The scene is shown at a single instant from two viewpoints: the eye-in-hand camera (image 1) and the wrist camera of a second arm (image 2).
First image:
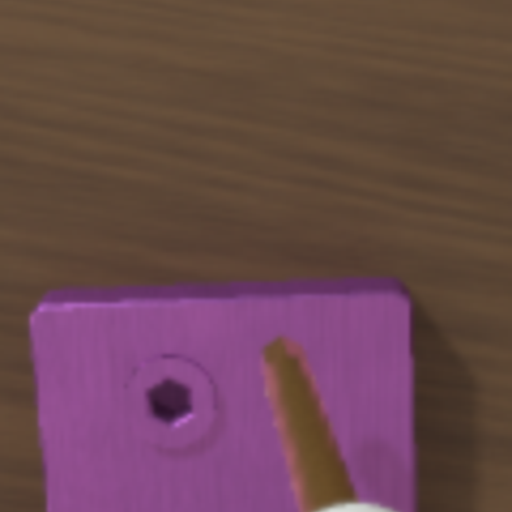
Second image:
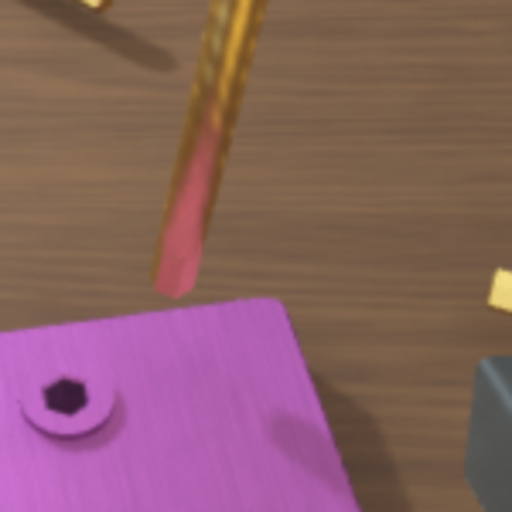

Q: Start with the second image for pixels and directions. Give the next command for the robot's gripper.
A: Swing the grasped part's rear end 7° to the left and 3° further from the camera, pivoting on its leading end. Shift the grasped part 15.3 mm to the left and 12.8 mm nearer to the camera. Then guide it straight in.
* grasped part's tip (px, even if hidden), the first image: (282, 357)
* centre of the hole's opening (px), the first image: (170, 403)
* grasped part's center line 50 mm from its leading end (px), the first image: (323, 488)
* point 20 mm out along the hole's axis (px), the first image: (159, 441)
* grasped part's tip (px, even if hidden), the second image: (170, 282)
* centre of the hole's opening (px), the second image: (66, 394)
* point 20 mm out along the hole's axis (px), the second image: (64, 307)
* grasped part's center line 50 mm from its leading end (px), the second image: (230, 37)
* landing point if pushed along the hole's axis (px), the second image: (168, 331)
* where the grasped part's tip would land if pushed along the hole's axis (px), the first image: (283, 338)
